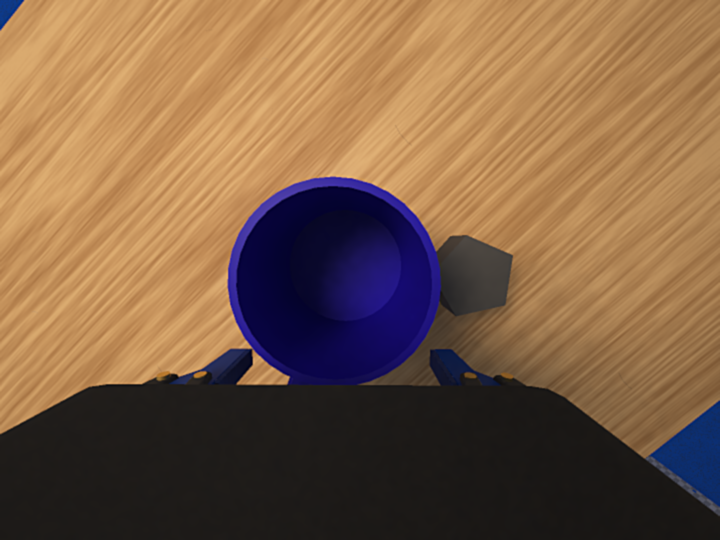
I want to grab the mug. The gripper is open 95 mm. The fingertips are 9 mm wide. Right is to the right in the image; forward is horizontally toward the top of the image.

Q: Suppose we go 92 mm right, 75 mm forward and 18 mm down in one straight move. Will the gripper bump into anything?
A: Yes.
